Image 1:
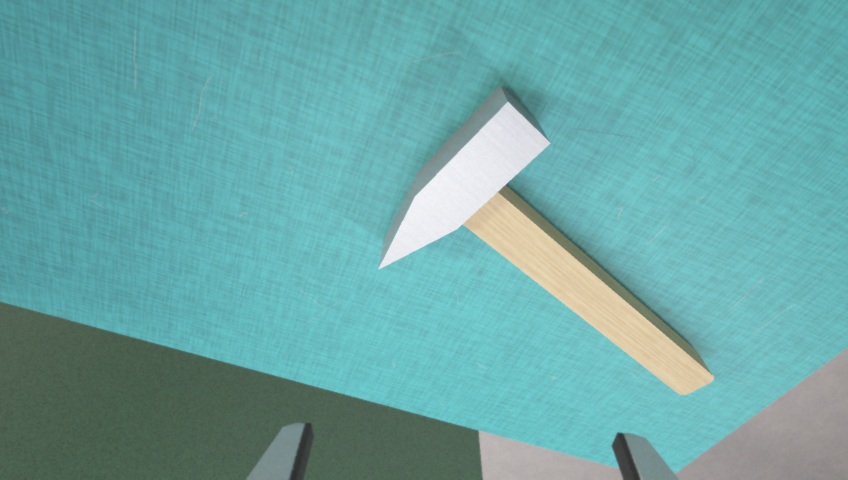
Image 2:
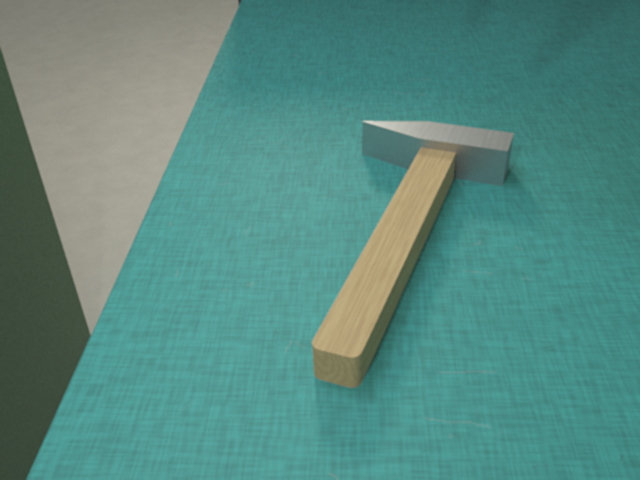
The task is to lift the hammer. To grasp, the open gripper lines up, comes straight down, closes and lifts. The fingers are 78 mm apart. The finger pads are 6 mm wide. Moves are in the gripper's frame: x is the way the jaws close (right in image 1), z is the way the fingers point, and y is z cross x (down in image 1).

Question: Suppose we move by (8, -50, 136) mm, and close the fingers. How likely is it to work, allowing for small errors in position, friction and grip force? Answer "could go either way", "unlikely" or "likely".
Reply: unlikely

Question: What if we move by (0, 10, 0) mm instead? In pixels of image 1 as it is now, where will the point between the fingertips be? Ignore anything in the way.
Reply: (460, 456)

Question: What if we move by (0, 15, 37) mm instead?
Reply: (454, 360)

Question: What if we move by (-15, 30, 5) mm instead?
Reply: (408, 474)

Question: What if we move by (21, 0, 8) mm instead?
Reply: (539, 410)

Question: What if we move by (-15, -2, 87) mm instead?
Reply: (417, 240)

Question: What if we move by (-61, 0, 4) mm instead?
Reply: (234, 411)
